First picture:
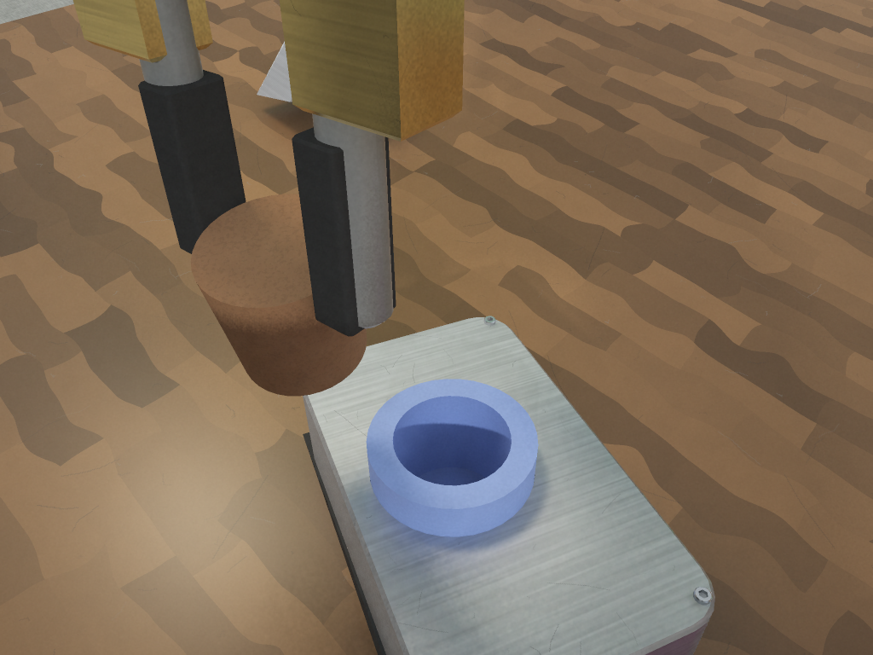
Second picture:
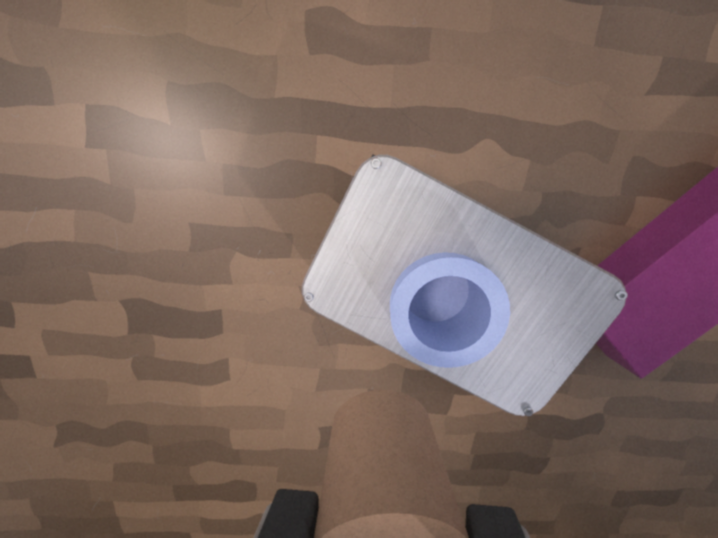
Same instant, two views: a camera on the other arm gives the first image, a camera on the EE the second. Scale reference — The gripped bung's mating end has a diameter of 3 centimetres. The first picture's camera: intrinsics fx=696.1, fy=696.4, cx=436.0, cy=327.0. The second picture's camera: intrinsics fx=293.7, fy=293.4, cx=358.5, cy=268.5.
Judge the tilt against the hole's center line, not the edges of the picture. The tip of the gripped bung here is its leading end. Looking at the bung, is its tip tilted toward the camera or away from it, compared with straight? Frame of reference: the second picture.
toward
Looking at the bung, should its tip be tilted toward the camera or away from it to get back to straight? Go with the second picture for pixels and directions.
away
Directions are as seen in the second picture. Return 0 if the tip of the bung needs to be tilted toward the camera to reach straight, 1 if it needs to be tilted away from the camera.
1
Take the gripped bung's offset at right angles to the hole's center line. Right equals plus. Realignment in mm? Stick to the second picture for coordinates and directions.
29 mm
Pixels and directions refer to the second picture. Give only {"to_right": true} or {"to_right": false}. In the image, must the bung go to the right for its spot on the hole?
{"to_right": true}
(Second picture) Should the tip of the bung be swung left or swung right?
It should be swung right.
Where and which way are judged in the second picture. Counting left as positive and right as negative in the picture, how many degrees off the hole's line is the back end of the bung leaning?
-2°
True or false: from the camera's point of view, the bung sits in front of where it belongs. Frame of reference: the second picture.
False
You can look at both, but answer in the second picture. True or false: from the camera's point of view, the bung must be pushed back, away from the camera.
False
